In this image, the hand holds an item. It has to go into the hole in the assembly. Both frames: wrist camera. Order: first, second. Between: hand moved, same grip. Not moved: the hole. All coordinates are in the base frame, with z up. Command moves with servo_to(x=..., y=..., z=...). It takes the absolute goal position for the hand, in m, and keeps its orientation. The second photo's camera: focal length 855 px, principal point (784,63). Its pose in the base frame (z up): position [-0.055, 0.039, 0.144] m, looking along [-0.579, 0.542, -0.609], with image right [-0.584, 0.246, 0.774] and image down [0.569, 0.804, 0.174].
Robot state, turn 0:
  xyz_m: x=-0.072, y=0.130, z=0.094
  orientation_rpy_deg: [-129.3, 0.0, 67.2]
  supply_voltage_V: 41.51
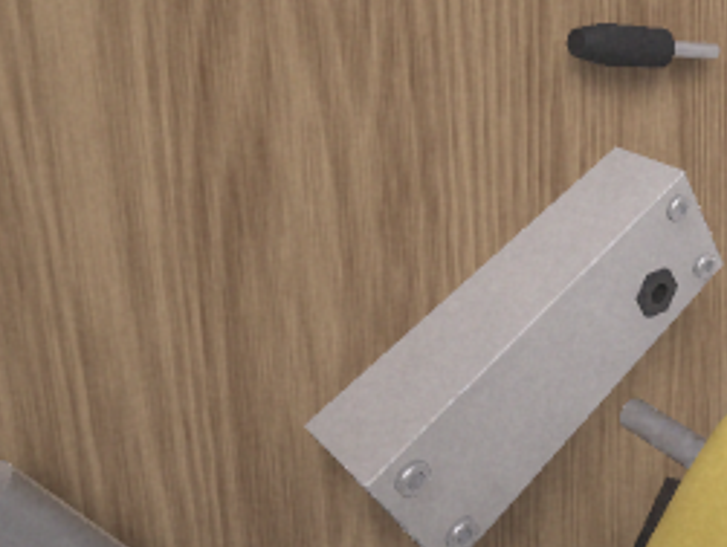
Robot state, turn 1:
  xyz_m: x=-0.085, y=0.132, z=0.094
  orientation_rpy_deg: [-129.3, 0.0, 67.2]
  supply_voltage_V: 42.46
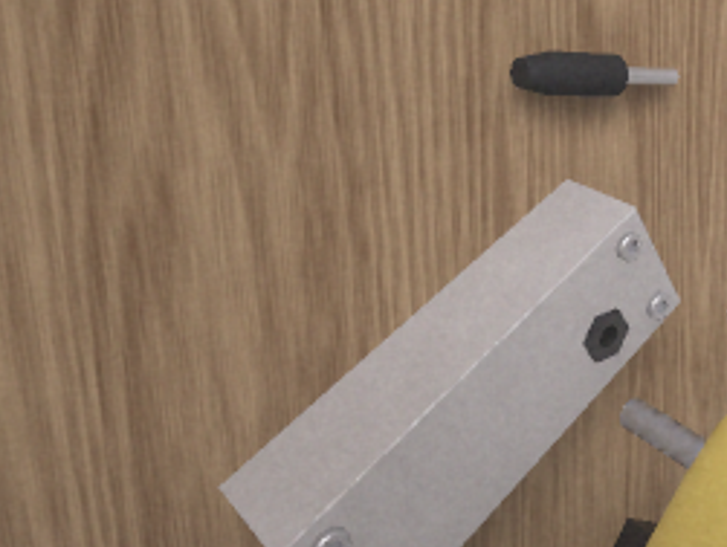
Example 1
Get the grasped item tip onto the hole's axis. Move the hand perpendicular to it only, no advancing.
servo_to(x=-0.105, y=0.166, z=0.094)
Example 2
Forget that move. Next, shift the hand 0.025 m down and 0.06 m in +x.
servo_to(x=-0.025, y=0.132, z=0.069)
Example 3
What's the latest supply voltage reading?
42.46 V
